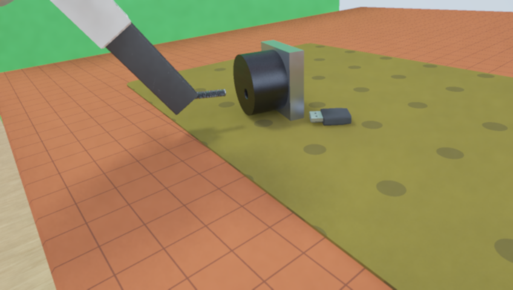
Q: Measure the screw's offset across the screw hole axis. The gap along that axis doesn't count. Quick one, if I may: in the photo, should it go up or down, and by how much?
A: Down, 3.8 mm

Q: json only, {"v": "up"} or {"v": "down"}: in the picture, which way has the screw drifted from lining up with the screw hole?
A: {"v": "up"}

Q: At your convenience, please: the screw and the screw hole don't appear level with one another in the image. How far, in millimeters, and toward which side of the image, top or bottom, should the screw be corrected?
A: Toward the bottom, 3.8 mm

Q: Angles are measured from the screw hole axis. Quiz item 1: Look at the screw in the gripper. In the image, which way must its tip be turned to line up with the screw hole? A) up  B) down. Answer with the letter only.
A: A

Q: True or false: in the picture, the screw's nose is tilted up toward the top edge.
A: False
